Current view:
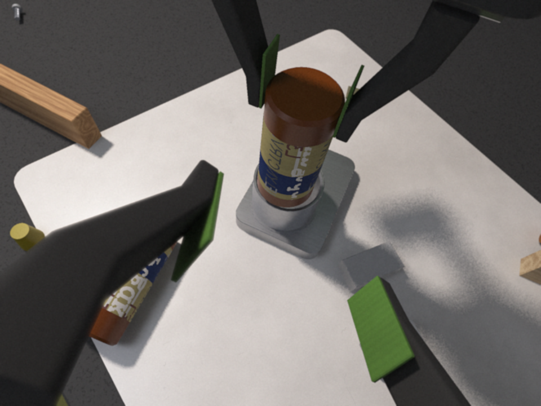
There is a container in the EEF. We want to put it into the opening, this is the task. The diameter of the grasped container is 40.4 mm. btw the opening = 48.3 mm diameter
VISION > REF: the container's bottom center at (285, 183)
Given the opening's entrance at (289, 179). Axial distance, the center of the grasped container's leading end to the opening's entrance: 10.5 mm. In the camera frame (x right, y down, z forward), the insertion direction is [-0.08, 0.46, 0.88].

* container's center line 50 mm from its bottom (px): (295, 140)
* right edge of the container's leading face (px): (309, 189)
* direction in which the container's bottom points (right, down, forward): [-0.08, 0.46, 0.88]
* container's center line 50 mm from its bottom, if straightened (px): (295, 140)
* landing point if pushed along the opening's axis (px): (283, 190)
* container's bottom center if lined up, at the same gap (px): (291, 172)
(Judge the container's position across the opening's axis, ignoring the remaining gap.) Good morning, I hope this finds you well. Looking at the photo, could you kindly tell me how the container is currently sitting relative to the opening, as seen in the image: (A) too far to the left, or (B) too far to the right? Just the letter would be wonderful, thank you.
A
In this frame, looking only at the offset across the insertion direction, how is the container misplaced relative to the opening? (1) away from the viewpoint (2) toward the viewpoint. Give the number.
2
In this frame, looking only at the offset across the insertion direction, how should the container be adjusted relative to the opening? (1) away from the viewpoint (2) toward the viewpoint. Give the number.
1
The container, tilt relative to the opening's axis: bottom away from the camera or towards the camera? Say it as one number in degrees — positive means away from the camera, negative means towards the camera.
0
